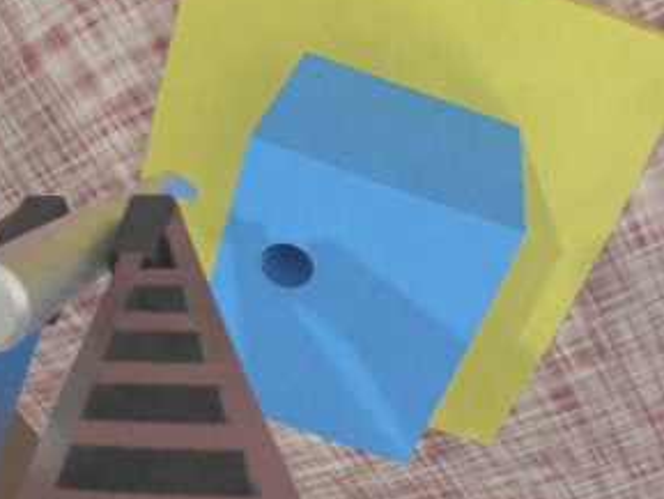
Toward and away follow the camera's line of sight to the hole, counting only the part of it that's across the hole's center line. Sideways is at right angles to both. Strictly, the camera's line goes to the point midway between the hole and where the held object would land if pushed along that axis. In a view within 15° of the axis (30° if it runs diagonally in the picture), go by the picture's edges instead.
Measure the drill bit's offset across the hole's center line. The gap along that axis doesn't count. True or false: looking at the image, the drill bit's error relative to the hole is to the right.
False

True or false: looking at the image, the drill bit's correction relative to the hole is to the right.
True

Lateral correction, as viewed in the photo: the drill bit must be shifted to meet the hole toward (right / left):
Right

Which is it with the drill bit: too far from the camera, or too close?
Too close to the camera, 8 mm.

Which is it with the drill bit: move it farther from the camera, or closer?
Move it farther from the camera, 8 mm.

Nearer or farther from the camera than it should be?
nearer

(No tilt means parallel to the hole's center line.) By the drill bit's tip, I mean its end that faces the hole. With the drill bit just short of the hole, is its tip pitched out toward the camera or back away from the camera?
Back away from the camera
